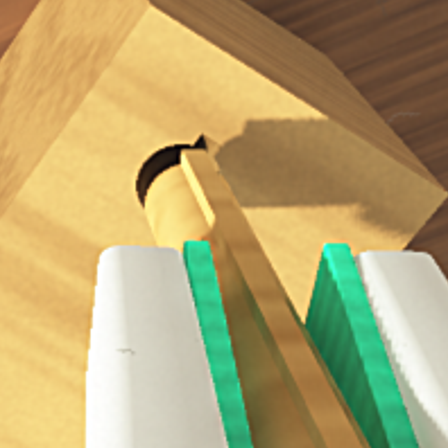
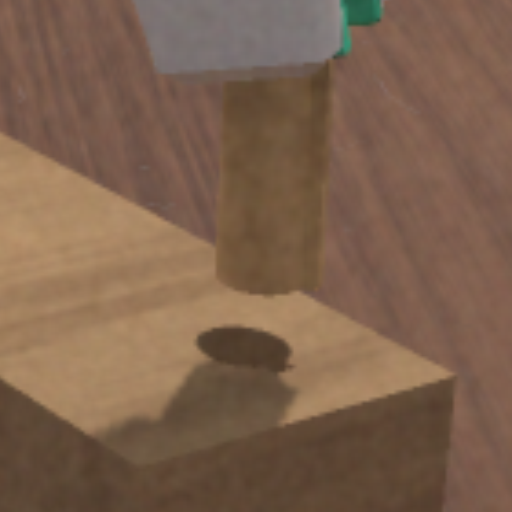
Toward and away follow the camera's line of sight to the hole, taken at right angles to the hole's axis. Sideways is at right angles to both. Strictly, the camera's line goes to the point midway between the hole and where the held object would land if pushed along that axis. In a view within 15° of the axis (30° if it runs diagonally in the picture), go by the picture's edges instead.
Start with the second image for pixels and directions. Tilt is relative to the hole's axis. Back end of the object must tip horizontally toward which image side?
Right

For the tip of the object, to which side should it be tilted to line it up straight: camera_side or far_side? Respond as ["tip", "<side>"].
["tip", "camera_side"]

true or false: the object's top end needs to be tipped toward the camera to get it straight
false

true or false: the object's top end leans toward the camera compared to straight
true

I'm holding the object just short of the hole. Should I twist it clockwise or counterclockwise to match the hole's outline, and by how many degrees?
Clockwise, 31 degrees.

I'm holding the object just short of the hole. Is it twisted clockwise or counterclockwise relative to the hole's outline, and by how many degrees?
Counterclockwise, 31 degrees.

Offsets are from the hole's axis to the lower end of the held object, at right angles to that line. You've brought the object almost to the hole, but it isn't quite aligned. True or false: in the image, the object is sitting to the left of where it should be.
False
